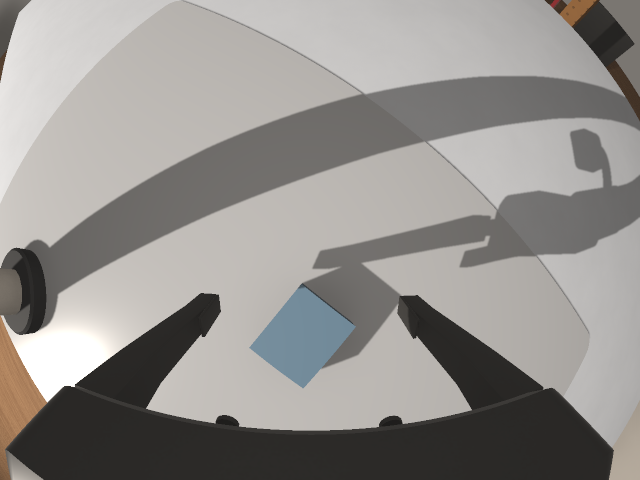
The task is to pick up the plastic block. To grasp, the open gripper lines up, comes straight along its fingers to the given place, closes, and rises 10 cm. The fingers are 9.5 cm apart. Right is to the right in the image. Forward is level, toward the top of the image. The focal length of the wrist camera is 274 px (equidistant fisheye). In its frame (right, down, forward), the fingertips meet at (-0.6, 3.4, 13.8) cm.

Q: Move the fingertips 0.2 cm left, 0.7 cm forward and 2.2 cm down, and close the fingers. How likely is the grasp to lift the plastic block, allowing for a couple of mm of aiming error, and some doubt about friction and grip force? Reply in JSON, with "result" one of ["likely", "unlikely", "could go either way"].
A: {"result": "unlikely"}
